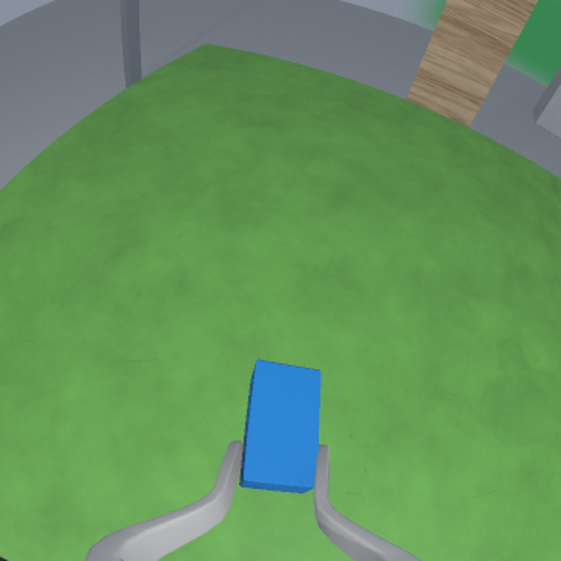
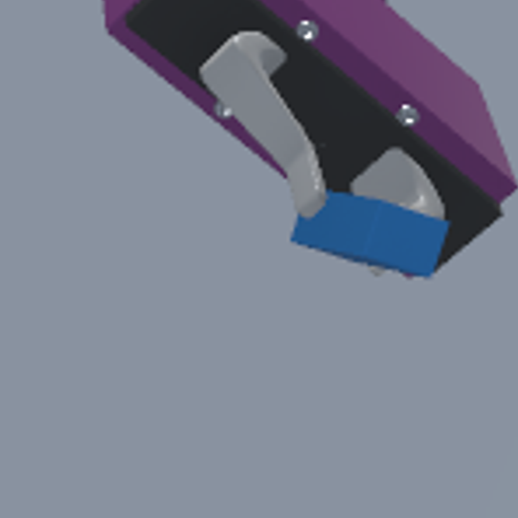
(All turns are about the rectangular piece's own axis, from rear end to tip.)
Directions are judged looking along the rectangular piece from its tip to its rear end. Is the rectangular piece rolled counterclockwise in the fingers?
Yes

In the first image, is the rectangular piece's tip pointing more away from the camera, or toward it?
Away

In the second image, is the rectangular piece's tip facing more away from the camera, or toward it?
Toward
